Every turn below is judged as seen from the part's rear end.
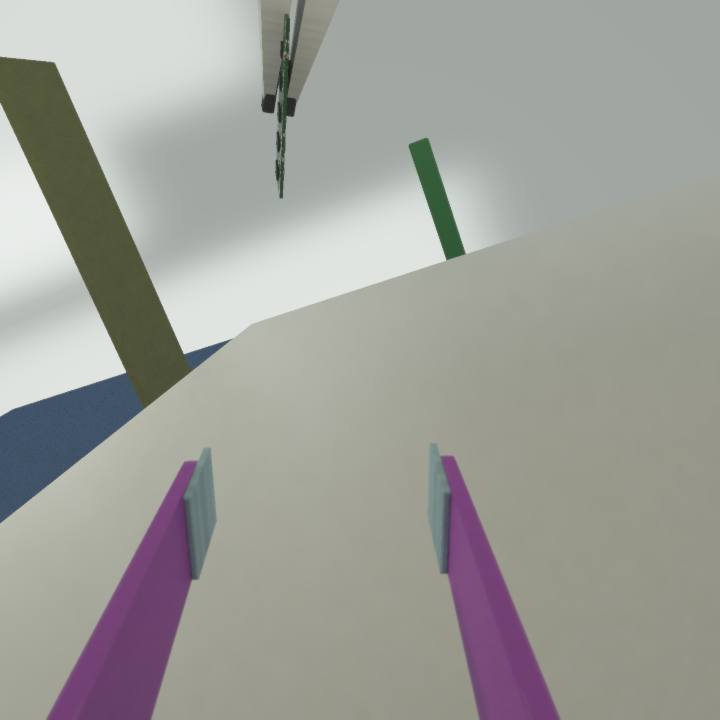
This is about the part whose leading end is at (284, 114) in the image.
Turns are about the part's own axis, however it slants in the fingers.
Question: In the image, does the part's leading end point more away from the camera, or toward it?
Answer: toward

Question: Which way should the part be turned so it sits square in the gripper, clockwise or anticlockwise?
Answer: anticlockwise

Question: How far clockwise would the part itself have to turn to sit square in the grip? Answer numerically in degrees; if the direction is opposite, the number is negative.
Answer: -6.3
